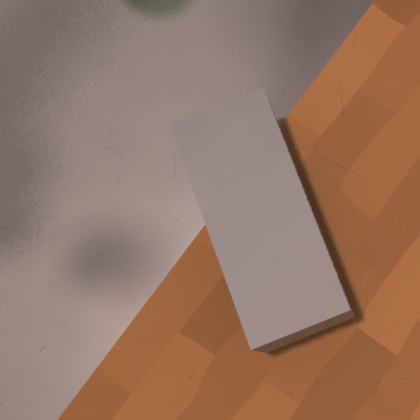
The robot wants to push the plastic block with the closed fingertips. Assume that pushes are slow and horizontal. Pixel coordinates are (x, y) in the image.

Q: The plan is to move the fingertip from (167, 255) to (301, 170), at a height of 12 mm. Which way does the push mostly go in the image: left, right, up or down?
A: right

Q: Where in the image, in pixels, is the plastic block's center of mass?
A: (264, 223)

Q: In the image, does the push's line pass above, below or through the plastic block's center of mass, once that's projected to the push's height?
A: Above it

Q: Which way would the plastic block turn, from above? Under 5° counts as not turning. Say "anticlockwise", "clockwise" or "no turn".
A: clockwise
